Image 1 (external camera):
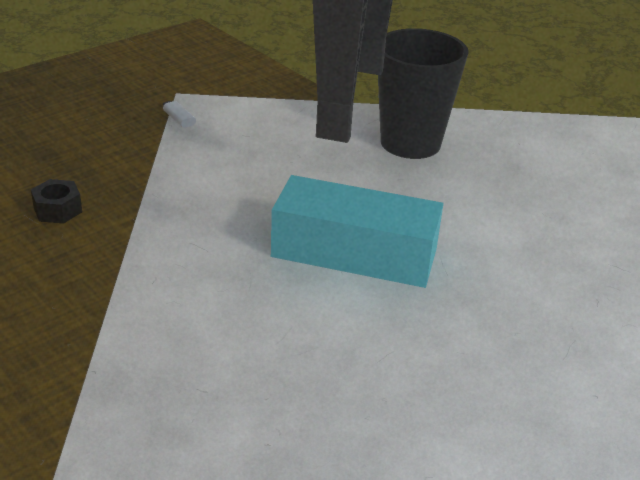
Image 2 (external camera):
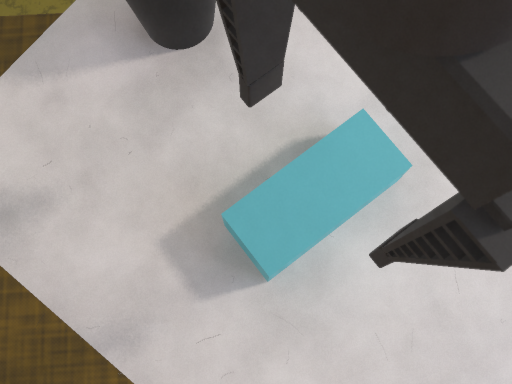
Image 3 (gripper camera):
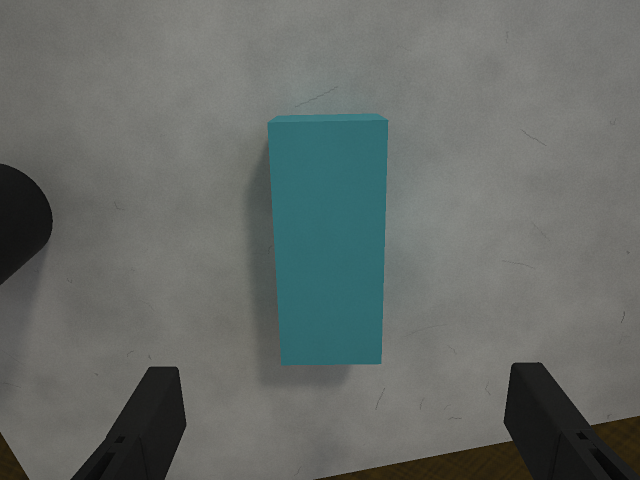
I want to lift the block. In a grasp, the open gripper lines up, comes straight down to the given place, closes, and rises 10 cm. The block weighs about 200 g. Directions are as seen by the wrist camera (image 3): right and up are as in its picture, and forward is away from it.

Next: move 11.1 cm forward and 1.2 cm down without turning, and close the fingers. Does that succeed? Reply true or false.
true

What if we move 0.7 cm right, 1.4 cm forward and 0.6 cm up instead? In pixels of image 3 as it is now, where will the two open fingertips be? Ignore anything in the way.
(220, 362) and (510, 359)

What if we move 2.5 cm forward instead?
(206, 370) and (474, 367)
